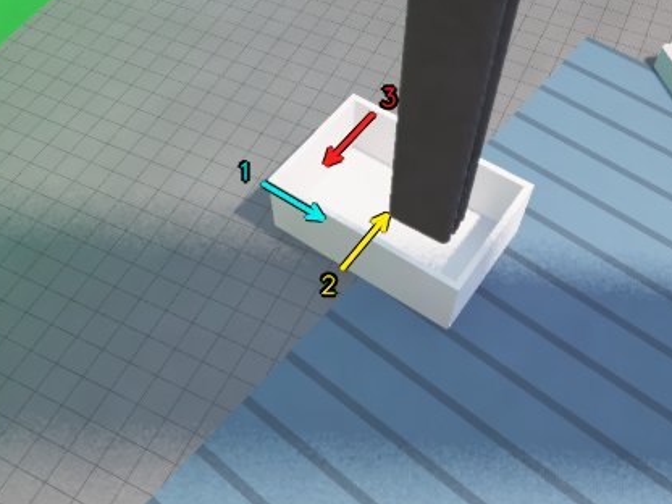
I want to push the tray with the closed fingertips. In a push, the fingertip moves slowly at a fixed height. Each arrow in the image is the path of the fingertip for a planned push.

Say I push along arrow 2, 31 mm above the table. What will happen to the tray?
It slides along with almost no turn.
